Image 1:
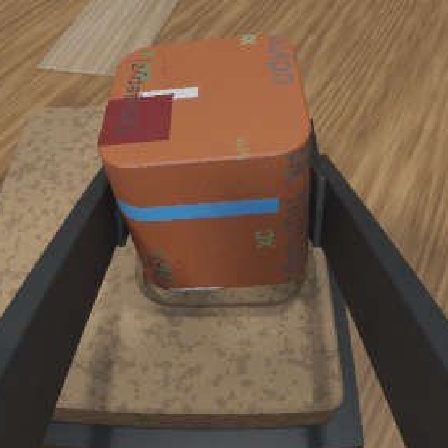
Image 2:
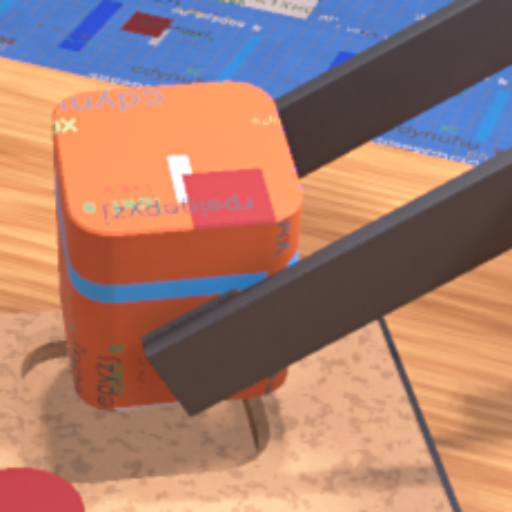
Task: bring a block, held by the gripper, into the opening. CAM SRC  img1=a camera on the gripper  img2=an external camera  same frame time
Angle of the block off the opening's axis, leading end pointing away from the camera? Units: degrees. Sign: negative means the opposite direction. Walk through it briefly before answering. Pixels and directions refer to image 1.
Leading end at [225, 223]
30 mm back along its center line: [210, 133]
If it were straight, that would be at [225, 134]
The difference has a component of 2.3 px away from the camera
At about 3.29 px/mm, that's 2.3 / 3.29 = 0.7 mm
Its back end leans asin(0.7 / 30) = 1° that way, so its leading end points toward the camera
Answer: -1
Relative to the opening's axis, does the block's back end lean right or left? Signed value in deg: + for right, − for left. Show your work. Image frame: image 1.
Leading end at [225, 223]
30 mm back along its center line: [210, 133]
If it were straight, that would be at [225, 134]
The difference has a component of 15.2 px left
At about 4.83 px/mm, that's 15.2 / 4.83 = 3.1 mm
Its back end leans asin(3.1 / 30) = 6° that way, so its leading end points right
Answer: -6
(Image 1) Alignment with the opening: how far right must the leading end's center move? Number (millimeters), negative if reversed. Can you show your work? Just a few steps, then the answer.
Leading end at [225, 223], opening at [220, 234]
Gap along the axis ≈ 13.7 mm
Pushed straight in, it lands at [225, 253]
Its miss has a component of 4.6 px right
Scale that way ≈ 3.66 px/mm
Offset = 4.6 / 3.66 = 1.3 mm
Answer: -1.3
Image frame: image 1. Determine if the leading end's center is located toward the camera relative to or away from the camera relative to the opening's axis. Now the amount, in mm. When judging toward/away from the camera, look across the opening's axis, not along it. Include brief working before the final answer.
Image 1: leading end at [225, 223], opening at [220, 234]
Image 2: leading end at [171, 330], opening at [137, 395]
Let g be the gap along the axis, d the offset away from image 1's camera, and s the offset to the right in image 1
s ≈ 1.3 mm
In image 1 it looks 2.9 mm out along the axis: 0.59 g + 0.81 d - 0.01 s = 2.9
In image 2 it looks 11.9 mm out along the axis: 0.77 g - 0.09 d + 0.63 s = 11.9
Solving: g = 13.6 mm, d = -6.3 mm
Answer: Toward, 6.3 mm
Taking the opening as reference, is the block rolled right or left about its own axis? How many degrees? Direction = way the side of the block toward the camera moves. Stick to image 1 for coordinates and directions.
0°
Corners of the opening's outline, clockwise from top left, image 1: [152, 179], [288, 178], [301, 298], [139, 299]
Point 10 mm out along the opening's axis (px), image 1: [220, 212]
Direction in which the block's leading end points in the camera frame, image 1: [0.12, 0.71, 0.69]
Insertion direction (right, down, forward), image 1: [0.01, 0.70, 0.72]
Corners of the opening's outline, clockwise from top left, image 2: [16, 335], [228, 319], [267, 459], [35, 480]
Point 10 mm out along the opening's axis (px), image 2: [138, 353]
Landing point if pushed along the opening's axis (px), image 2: [170, 388]
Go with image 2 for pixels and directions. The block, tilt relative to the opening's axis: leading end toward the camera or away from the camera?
Away
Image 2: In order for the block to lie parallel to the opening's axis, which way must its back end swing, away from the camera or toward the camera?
Away
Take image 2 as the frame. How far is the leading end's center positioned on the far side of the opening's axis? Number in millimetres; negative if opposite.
2.2
